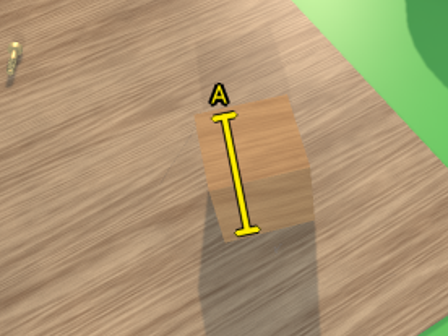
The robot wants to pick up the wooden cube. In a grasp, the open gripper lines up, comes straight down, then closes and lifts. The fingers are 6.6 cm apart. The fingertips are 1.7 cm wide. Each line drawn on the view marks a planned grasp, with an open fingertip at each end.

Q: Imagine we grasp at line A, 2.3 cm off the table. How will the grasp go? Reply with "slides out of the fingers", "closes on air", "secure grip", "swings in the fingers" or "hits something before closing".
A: secure grip
